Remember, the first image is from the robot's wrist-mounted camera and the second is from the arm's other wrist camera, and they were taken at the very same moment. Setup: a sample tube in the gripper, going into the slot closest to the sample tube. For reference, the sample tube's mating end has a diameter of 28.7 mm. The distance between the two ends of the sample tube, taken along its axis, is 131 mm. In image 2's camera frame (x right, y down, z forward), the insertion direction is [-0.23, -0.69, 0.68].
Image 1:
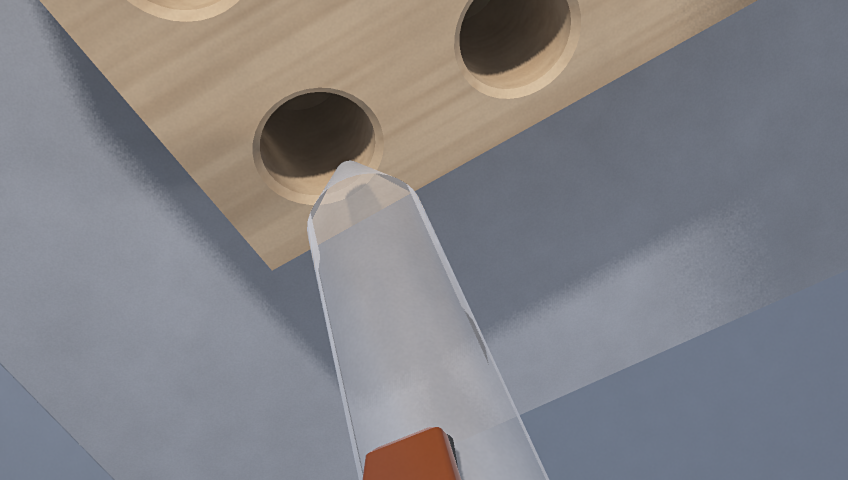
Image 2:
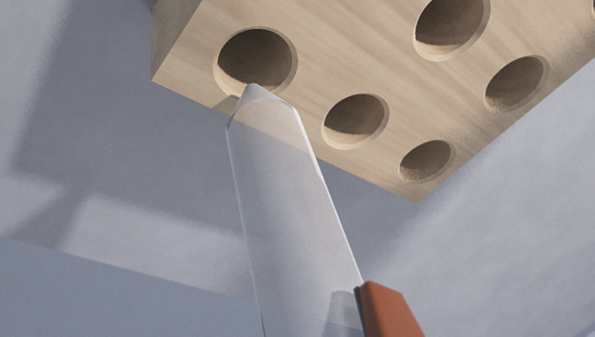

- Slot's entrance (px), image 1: [319, 149]
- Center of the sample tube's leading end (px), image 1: [349, 172]
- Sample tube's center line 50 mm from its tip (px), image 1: [387, 287]
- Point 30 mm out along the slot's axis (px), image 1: [336, 209]
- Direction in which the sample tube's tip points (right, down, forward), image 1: [-0.25, -0.57, 0.78]
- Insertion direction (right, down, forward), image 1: [-0.25, -0.57, 0.78]
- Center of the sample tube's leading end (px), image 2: [252, 90]
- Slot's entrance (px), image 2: [256, 66]
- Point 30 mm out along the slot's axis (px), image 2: [270, 111]
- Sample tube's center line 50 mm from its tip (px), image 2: [276, 175]
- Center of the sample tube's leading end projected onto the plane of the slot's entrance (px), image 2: [251, 85]
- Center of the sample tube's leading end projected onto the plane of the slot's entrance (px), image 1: [347, 166]
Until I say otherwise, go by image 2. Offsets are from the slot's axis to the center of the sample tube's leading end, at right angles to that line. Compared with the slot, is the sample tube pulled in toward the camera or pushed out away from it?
Pushed out
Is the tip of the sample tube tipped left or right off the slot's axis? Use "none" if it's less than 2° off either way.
none
